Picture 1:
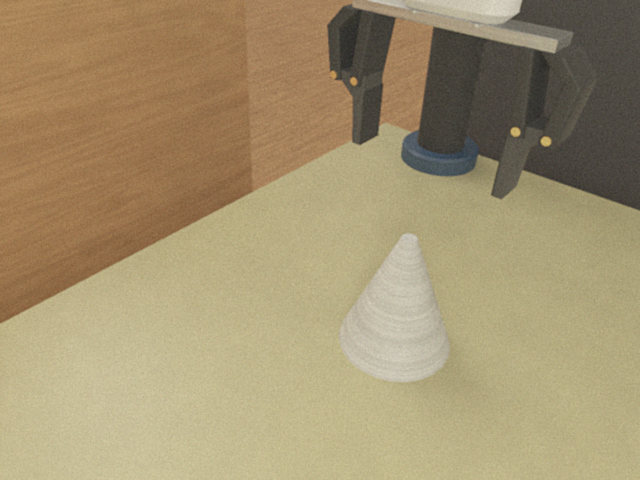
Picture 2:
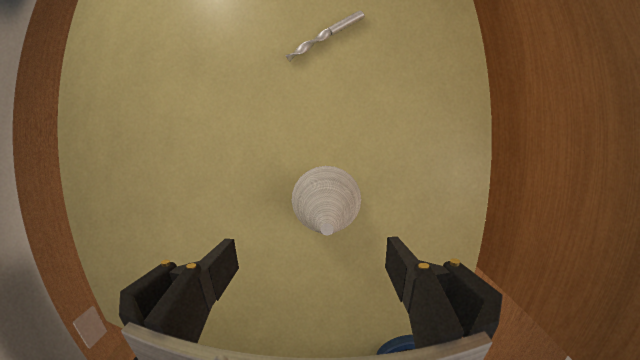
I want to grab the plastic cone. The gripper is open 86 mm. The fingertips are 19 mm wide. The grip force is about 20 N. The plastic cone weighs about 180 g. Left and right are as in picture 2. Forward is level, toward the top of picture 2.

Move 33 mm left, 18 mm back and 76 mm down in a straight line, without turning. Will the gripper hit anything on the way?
Yes.
